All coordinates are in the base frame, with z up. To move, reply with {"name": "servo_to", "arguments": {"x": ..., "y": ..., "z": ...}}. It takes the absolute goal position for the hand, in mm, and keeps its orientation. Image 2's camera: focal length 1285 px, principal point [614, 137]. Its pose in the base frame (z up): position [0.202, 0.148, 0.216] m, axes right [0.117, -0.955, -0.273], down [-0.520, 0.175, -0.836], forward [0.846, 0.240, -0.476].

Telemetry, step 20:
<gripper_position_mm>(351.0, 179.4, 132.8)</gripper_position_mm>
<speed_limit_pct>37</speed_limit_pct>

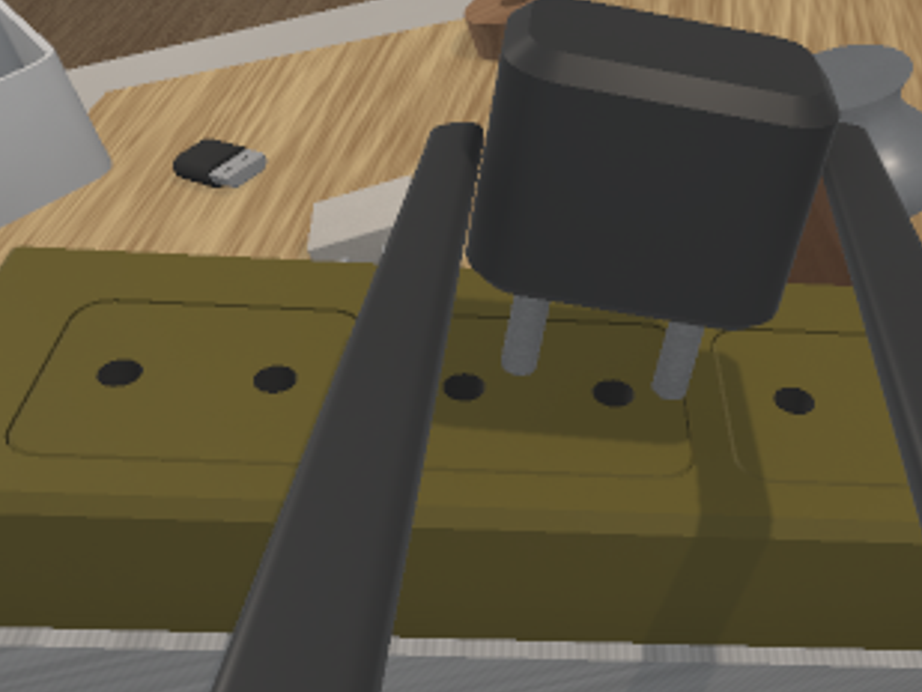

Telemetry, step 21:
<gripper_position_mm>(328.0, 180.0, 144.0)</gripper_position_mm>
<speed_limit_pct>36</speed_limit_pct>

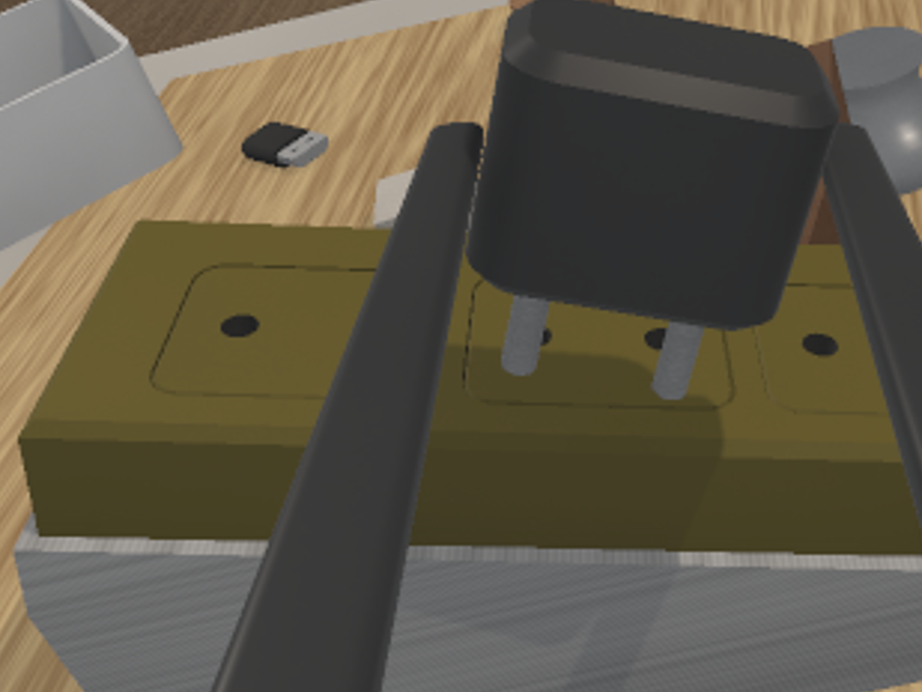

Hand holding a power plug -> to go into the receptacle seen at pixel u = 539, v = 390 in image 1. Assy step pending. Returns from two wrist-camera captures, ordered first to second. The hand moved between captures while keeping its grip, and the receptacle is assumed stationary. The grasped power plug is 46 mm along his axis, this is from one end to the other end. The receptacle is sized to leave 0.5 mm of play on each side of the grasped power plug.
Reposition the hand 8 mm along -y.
{"name": "servo_to", "arguments": {"x": 328.0, "y": 172.0, "z": 144.0}}
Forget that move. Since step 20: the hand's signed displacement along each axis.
(-23.0, 0.6, 11.2)
